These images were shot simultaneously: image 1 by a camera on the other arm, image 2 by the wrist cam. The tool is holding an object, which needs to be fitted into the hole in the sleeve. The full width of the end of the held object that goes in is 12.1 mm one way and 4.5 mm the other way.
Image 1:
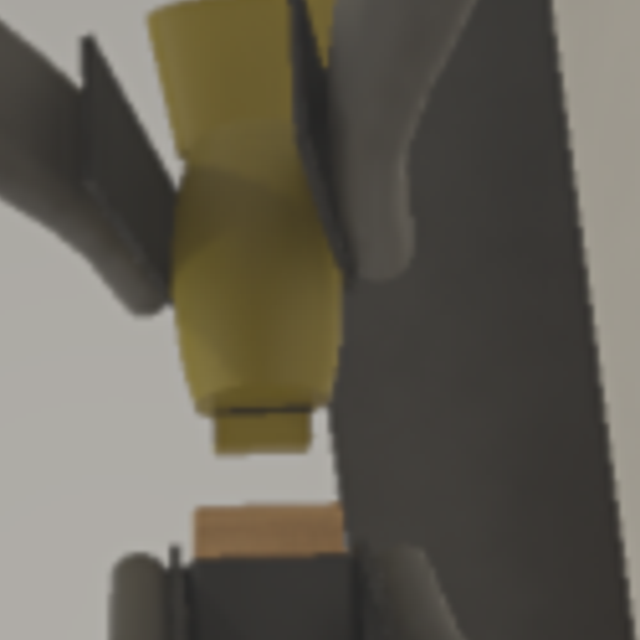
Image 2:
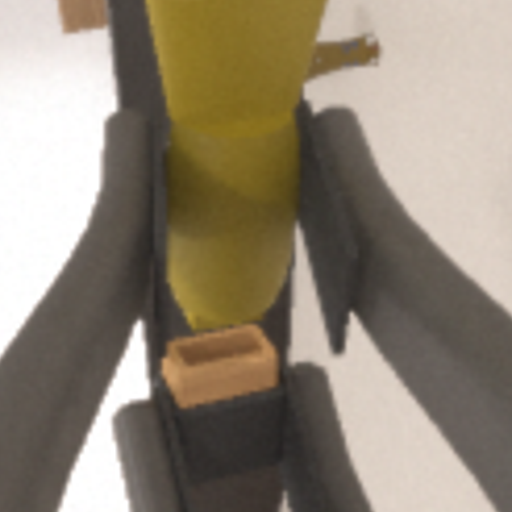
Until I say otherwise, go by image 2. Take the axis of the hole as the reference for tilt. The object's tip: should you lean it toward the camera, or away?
toward
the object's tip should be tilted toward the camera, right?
yes
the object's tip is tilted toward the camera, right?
no
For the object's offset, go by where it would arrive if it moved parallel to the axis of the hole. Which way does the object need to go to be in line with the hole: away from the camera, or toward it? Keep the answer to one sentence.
It needs to go away from the camera.
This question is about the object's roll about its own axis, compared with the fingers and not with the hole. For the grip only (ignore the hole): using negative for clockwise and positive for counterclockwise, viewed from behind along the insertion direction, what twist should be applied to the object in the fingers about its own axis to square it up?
-14.0°
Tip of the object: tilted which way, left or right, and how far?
2.4° to the left
